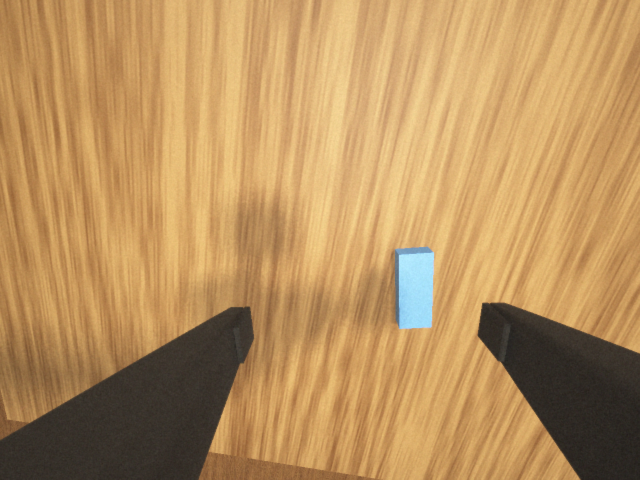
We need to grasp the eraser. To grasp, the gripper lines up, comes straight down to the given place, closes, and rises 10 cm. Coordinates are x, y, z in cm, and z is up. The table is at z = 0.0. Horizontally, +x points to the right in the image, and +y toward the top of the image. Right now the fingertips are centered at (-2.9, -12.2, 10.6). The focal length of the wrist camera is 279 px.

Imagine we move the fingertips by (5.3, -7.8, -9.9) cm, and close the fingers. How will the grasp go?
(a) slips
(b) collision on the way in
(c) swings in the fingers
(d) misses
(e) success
d

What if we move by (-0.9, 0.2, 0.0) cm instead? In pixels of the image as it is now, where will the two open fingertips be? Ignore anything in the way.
(227, 316) and (453, 312)
